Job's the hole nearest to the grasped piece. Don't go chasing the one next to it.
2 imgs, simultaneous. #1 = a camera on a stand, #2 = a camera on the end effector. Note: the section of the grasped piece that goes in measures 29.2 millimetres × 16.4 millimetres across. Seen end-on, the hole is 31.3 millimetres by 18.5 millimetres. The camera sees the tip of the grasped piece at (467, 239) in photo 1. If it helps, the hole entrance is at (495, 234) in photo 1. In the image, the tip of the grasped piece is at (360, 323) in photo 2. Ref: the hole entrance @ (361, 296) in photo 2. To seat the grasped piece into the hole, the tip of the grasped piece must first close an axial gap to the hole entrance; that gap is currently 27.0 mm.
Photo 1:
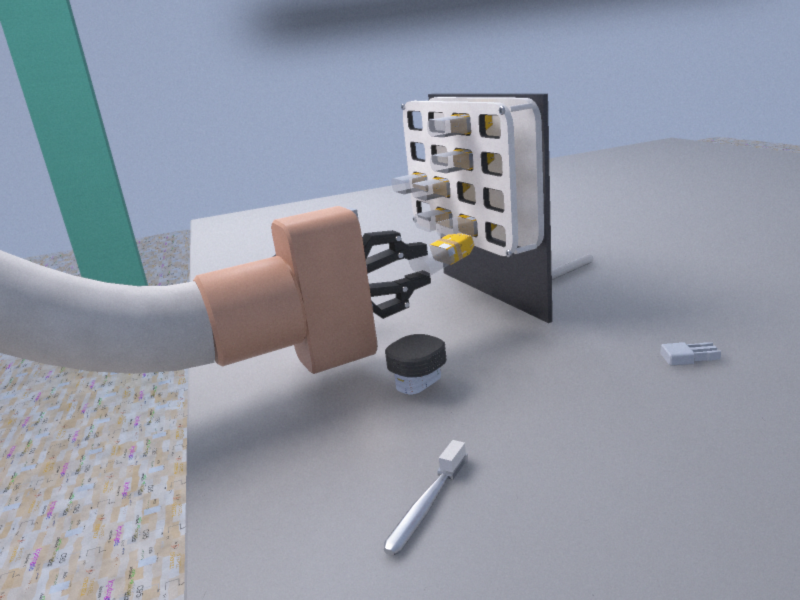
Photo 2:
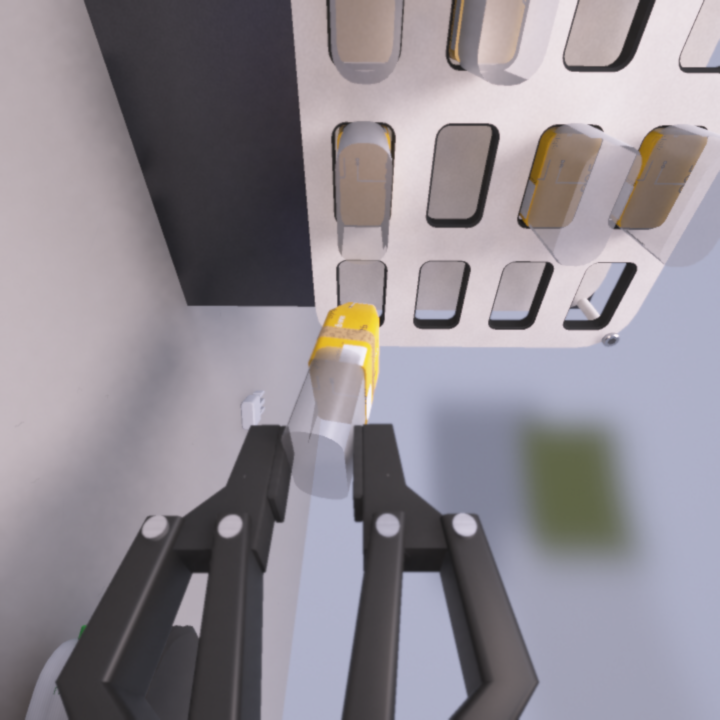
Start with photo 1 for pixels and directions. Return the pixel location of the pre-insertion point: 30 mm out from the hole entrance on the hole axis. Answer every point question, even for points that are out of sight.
(468, 241)
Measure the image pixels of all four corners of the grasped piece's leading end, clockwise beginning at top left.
(460, 233), (472, 235), (474, 246), (462, 243)
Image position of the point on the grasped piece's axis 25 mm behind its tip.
(446, 251)
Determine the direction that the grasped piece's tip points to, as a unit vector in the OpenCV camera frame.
[0.80, -0.46, 0.38]
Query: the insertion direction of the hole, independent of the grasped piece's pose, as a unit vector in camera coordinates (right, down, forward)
[0.89, -0.26, 0.39]
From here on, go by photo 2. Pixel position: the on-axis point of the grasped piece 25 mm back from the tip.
(345, 376)
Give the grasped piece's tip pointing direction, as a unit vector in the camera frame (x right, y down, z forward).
[0.20, -0.72, 0.67]
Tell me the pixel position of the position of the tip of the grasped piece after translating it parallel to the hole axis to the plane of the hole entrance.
(360, 283)
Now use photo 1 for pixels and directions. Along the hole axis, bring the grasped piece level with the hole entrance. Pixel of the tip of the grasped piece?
(491, 233)
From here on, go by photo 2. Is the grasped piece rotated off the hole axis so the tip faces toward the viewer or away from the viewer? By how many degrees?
5 degrees toward
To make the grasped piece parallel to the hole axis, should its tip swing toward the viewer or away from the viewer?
away
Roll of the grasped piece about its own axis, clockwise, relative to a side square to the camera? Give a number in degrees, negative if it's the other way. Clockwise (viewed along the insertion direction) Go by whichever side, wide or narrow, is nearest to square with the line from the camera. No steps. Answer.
-14
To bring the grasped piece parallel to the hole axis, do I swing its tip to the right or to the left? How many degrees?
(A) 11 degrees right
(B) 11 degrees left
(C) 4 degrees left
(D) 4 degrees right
B
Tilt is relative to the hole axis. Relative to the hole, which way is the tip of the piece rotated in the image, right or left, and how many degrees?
Right, 11 degrees
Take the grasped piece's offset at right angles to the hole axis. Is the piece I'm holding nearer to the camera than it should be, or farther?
It's nearer than it should be.
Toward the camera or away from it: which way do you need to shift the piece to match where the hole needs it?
Away
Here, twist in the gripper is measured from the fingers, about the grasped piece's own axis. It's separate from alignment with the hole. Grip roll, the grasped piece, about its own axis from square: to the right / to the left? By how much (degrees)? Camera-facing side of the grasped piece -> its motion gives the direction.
1 degree left
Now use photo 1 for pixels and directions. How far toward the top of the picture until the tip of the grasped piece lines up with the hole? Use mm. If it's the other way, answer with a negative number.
-1.7
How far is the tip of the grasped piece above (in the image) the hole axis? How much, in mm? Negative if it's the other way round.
1.7
